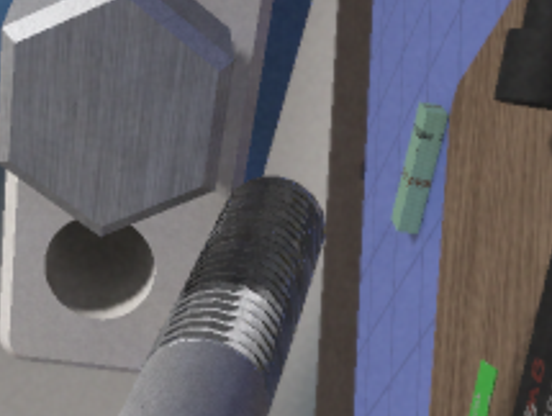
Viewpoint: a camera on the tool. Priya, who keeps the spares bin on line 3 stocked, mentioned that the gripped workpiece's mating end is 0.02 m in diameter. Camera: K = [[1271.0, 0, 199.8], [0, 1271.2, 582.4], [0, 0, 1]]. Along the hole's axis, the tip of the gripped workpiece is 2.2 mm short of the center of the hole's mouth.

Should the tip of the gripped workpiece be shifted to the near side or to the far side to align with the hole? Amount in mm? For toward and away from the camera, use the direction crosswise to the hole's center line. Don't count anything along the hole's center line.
far side, 8.5 mm

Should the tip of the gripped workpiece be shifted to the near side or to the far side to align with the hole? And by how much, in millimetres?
far side, 8.5 mm

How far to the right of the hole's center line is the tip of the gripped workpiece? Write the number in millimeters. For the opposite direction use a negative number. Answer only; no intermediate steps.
32.5

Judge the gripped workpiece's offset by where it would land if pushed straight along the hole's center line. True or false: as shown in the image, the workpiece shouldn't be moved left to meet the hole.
False

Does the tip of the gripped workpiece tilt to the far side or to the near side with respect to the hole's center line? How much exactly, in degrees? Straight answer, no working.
near side, 1°

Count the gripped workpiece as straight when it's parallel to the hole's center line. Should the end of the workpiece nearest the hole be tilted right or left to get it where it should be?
left

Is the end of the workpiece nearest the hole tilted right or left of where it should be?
right

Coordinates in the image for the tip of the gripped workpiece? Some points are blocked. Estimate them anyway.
(273, 226)

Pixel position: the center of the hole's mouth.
(99, 268)

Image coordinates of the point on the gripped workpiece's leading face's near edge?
(274, 177)

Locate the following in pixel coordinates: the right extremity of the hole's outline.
(154, 267)

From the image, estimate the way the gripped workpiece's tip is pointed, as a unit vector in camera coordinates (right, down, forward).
[0.20, -0.60, 0.77]

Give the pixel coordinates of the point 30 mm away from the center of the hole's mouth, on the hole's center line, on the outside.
(91, 340)

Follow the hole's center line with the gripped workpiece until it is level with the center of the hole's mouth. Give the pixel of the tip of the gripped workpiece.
(272, 221)

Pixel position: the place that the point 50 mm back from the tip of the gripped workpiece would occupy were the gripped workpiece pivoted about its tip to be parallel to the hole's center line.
(294, 351)
